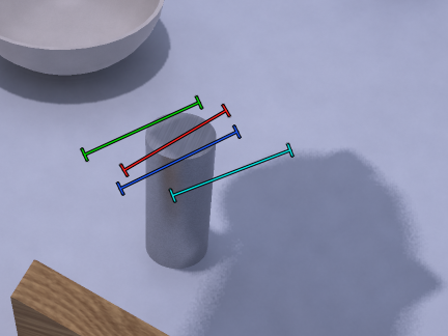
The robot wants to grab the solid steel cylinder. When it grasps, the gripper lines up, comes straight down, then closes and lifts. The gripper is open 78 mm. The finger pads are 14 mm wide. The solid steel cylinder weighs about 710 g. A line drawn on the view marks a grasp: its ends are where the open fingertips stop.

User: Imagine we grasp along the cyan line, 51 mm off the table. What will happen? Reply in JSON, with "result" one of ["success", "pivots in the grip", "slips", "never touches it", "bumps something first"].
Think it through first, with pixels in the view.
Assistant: Open fingertips: (172, 195) and (290, 150)
Way in: a finger hits the solid steel cylinder at (179, 156).
Answer: {"result": "bumps something first"}
